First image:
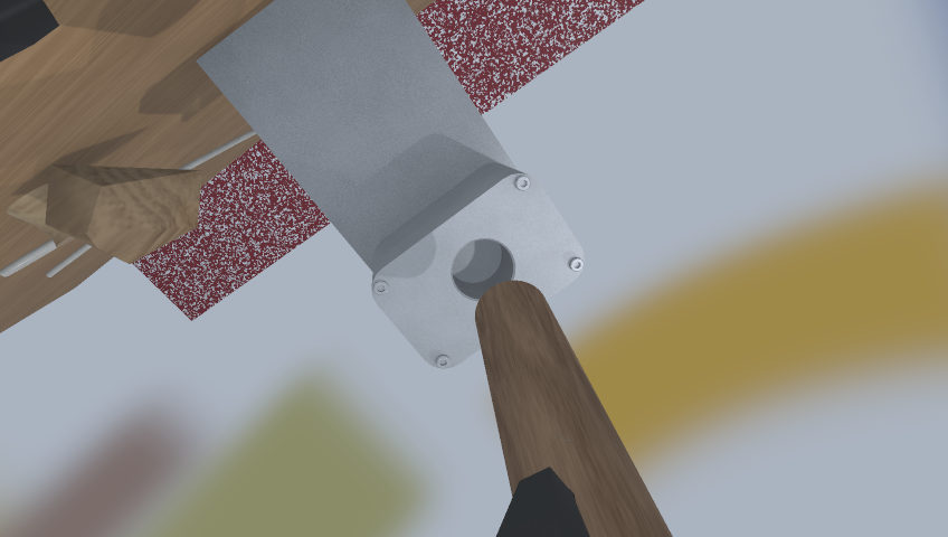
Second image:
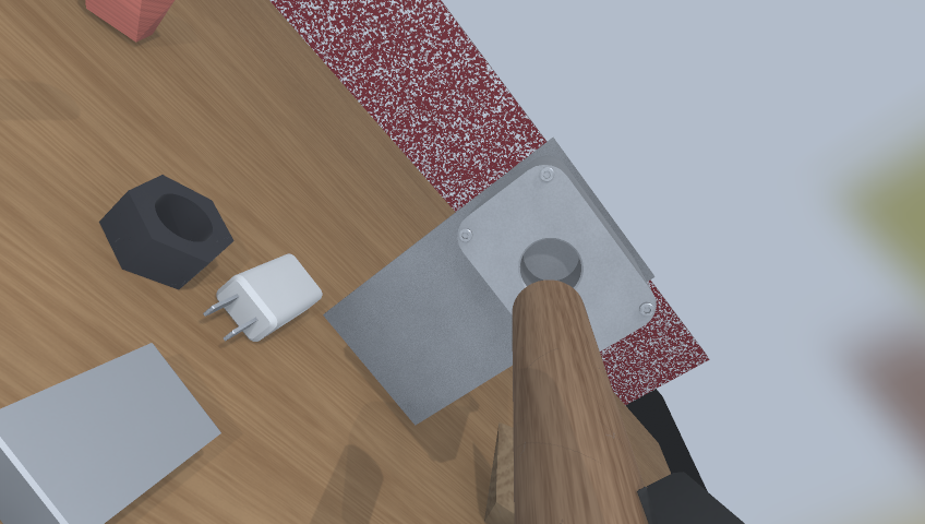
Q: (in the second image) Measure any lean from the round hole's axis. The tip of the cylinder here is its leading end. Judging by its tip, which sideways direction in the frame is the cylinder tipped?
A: Left

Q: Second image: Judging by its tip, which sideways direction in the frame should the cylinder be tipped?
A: Right

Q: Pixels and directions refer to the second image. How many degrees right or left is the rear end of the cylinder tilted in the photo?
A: 5° right.

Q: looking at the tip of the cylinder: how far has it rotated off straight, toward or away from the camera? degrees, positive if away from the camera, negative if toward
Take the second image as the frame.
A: -4°

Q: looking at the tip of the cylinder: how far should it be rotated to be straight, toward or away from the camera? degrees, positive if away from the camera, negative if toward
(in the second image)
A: +4°

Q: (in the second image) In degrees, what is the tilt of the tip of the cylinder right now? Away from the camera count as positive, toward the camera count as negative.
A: -4°
